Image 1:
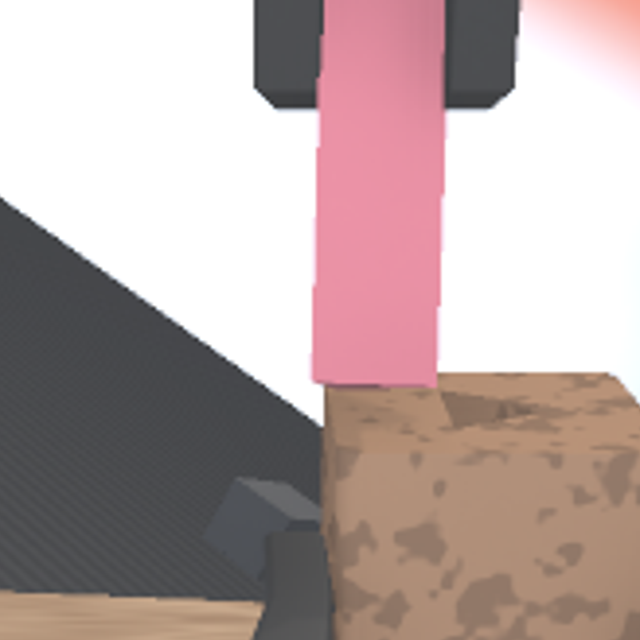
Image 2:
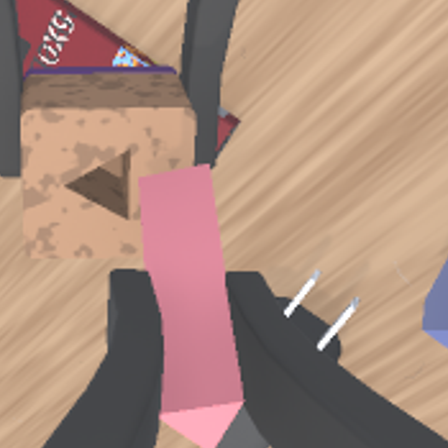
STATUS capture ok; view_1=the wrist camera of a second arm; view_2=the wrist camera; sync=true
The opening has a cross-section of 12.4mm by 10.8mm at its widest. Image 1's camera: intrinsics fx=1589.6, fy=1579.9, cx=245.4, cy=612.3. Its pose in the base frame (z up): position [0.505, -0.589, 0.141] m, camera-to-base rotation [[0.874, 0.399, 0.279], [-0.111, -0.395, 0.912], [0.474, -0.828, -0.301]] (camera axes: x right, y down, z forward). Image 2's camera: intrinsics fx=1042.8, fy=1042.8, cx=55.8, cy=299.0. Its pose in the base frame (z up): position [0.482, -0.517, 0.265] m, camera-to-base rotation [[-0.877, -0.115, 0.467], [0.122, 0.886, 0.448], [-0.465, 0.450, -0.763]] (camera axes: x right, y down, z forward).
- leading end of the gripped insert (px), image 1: (362, 386)
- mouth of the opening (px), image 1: (486, 408)
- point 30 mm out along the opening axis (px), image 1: (509, 50)
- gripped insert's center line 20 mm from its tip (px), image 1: (369, 154)
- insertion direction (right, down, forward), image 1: [0.00, 0.92, 0.40]
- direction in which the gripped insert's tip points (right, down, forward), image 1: [-0.03, 1.00, 0.08]
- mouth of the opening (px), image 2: (107, 185)
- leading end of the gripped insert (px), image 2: (177, 186)
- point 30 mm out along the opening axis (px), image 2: (119, 263)
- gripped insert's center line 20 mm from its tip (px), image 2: (186, 272)
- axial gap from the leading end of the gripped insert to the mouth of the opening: 2.2 mm
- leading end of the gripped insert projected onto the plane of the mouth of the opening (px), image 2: (175, 181)
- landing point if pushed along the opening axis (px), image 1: (361, 410)

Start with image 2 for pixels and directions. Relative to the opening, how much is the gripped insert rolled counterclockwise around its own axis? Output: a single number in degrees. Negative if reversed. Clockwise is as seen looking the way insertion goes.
-16

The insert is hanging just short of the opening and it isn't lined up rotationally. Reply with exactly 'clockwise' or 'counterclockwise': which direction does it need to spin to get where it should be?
counterclockwise

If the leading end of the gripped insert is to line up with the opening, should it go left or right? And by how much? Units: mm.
10.9 mm left

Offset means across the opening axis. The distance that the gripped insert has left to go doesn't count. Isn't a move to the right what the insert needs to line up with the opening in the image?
No

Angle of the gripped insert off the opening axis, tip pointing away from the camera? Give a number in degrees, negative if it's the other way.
-18

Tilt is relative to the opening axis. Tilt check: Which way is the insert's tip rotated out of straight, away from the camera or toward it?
The tip is rotated 18° toward the camera.

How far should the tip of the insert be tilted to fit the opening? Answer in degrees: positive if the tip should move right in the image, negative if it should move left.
-6°

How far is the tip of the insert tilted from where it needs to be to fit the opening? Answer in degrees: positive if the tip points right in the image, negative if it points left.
+6°

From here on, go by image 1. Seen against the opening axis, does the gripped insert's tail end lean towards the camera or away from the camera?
away

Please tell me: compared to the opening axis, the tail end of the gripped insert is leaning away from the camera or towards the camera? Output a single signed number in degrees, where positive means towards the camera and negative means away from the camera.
-19
